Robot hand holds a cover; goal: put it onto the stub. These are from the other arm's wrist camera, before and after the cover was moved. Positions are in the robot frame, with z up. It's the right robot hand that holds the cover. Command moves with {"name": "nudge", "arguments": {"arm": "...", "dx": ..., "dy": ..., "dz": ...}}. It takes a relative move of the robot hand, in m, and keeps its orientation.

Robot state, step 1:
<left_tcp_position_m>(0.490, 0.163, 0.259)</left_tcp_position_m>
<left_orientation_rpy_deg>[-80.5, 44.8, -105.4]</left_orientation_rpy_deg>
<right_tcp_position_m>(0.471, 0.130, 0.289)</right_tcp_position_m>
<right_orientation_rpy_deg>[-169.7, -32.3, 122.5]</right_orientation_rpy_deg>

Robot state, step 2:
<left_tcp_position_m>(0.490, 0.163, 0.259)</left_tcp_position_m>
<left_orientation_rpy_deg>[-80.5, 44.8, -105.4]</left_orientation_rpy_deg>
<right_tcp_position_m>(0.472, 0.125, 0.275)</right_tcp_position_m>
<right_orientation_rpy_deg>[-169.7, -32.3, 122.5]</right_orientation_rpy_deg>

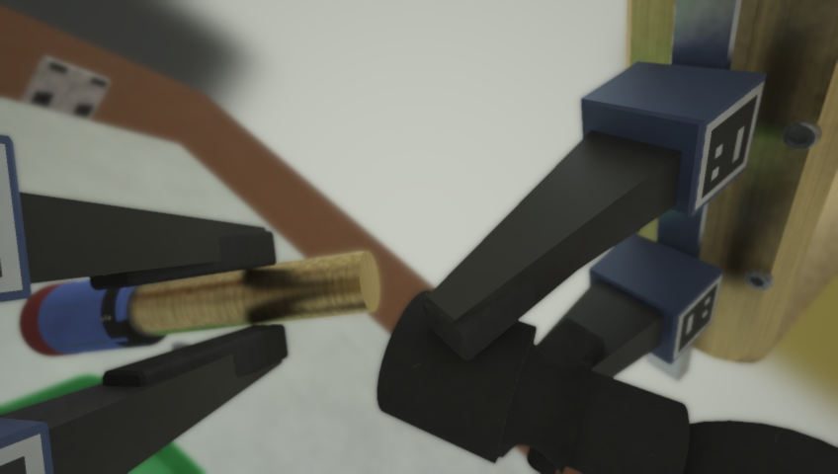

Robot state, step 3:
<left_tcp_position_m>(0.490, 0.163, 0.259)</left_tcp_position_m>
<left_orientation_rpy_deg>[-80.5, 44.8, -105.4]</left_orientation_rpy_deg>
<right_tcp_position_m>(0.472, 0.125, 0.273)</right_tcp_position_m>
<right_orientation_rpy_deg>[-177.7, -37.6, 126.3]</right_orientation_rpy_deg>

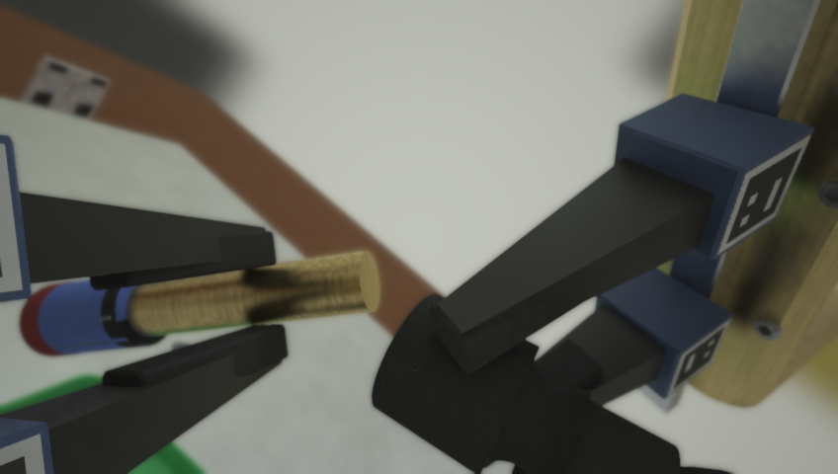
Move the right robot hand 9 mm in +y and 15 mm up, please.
{"name": "nudge", "arguments": {"arm": "right", "dx": 0.000, "dy": 0.009, "dz": 0.015}}
